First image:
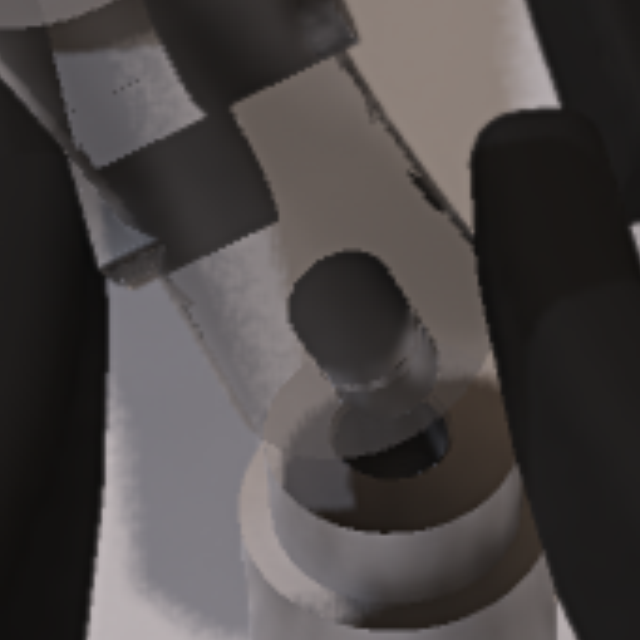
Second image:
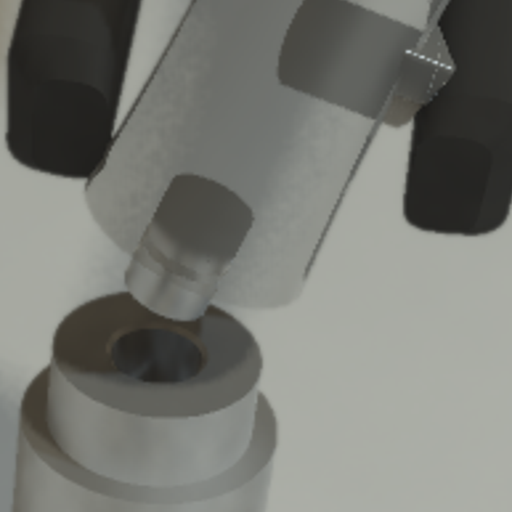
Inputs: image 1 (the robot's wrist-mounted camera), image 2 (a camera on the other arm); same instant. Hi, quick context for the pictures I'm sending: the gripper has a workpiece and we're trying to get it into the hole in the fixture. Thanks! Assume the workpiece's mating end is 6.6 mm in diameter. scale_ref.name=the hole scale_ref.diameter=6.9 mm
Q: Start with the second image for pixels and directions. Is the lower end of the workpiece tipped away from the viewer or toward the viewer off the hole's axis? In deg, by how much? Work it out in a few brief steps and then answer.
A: If it were straight, the workpiece would be seen about 55° from end-on
It's seen about 63° from end-on
Its upper end leans 63 - 55 = 8° away from the viewer, so its lower end points toward the viewer
=> toward, 8 degrees
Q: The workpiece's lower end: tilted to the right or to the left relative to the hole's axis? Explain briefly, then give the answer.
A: Lower end at (163, 294)
20 mm back along its center line: (284, 65)
If it were straight, that would be at (192, 56)
The difference has a component of 93.7 px to the right
At about 14.6 px/mm, that's 93.7 / 14.6 = 6.4 mm
Its upper end leans asin(6.4 / 20) = 19° that way, so its lower end points to the left
=> left
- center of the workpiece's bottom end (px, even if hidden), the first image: (389, 373)
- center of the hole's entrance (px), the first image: (391, 431)
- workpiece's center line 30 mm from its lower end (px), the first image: (197, 82)
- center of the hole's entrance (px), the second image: (157, 352)
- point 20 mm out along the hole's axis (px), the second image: (185, 122)
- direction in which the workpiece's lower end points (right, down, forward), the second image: [-0.39, 0.77, 0.51]
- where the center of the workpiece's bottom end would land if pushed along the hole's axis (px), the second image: (156, 351)
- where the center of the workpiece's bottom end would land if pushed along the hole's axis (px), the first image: (393, 432)
